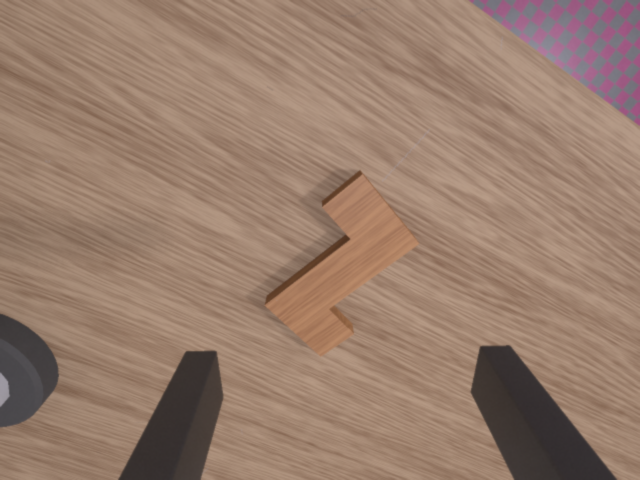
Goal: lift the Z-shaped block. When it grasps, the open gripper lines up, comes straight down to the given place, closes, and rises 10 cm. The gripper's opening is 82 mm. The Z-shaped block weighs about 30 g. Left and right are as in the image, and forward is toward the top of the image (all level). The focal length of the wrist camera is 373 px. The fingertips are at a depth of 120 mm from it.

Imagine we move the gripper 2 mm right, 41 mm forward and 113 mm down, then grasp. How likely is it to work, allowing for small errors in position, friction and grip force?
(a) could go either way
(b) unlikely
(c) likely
b

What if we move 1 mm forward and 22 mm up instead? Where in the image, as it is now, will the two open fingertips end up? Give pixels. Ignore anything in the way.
[201, 431] and [507, 424]
